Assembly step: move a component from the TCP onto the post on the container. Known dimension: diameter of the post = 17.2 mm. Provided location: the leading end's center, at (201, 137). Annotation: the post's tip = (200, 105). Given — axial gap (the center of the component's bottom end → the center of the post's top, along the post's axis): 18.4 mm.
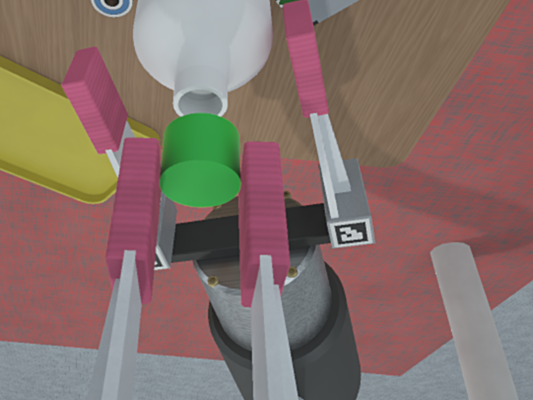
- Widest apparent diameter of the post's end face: 54 px
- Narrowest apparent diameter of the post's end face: 37 px
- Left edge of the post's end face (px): (173, 104)
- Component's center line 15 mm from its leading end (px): (200, 180)
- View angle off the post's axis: 47°
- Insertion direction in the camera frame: [0.03, -0.74, 0.68]
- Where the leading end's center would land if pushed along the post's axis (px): (202, 91)
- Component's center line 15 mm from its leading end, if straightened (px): (200, 180)

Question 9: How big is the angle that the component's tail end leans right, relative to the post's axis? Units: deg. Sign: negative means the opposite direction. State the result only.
0

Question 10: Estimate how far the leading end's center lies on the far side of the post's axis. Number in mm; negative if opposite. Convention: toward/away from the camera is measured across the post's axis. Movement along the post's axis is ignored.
-6.2

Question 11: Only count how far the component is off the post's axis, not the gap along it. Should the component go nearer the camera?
No

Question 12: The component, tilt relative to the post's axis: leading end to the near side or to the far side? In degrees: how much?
0°
